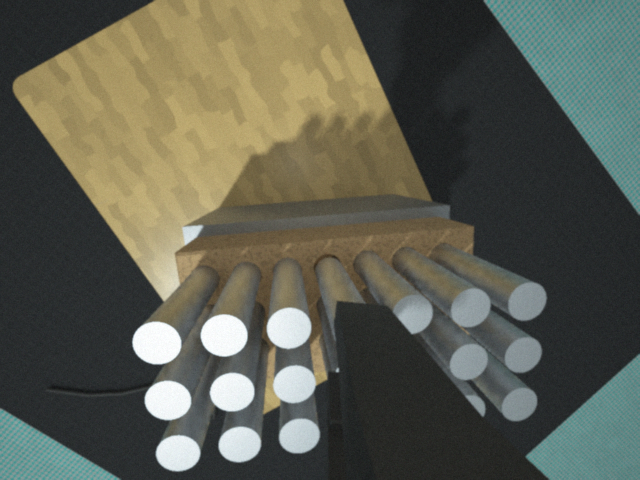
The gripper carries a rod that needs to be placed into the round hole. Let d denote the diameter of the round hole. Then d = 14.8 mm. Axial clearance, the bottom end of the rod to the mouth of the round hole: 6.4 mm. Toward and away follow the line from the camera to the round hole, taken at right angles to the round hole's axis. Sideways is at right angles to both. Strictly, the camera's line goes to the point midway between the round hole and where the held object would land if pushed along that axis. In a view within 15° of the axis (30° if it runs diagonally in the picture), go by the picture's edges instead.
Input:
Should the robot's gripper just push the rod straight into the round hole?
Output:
Yes. It's lined up and straight, so guide it straight in.
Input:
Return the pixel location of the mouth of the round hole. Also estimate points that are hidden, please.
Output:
x=327, y=267
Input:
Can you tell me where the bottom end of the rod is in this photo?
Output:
x=329, y=271
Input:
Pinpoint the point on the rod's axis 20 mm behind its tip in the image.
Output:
x=335, y=285
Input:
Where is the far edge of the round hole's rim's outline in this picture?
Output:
x=333, y=279
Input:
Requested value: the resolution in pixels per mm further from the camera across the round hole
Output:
1.8
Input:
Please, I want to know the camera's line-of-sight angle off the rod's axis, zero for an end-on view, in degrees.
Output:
19
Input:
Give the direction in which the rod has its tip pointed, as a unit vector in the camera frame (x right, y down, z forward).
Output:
[-0.11, -0.21, 0.97]
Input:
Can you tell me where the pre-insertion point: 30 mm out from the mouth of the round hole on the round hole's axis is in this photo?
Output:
x=336, y=287
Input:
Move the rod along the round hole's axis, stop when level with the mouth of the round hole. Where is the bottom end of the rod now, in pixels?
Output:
x=327, y=267
